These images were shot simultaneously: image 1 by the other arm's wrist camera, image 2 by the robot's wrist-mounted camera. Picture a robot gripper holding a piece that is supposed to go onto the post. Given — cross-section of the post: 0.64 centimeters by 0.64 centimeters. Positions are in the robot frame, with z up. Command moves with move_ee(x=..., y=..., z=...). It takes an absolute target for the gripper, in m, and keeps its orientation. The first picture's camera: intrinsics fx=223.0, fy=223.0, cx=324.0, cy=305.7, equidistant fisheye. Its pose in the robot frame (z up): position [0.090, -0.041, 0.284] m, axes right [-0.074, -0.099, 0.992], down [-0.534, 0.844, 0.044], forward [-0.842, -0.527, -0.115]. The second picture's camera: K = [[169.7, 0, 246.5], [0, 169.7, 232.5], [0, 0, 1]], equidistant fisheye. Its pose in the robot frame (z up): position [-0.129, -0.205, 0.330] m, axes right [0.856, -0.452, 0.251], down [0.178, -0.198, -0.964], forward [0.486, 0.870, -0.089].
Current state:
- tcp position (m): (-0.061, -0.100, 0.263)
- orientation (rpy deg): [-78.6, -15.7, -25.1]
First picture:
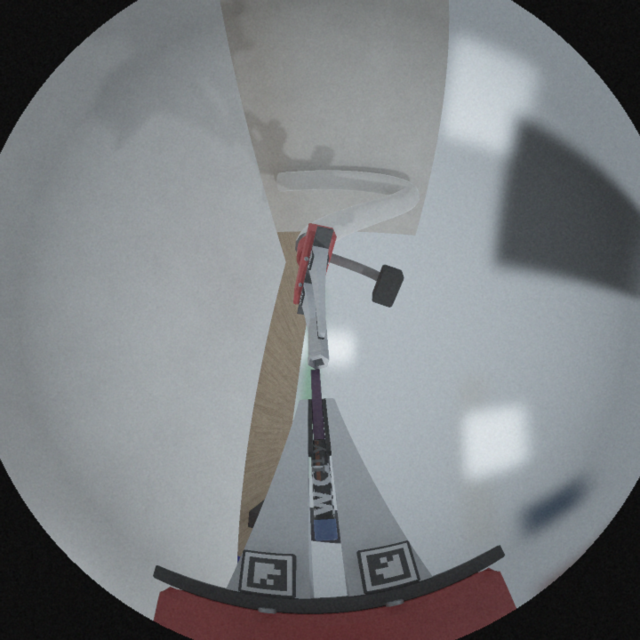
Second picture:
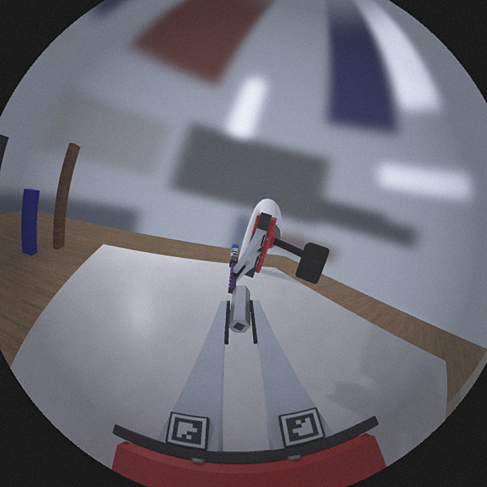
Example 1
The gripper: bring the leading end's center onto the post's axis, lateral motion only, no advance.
move_ee(x=-0.068, y=-0.096, z=0.260)
